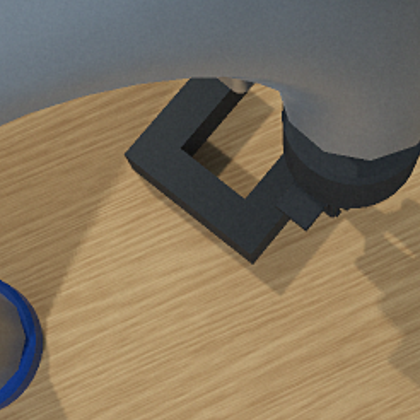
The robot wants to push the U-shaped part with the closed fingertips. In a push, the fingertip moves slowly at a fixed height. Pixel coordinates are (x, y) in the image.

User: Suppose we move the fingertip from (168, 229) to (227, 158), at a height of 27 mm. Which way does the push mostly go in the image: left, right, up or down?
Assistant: up

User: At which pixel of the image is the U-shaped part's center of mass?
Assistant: (227, 165)

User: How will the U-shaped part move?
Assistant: It slides along with almost no turn.
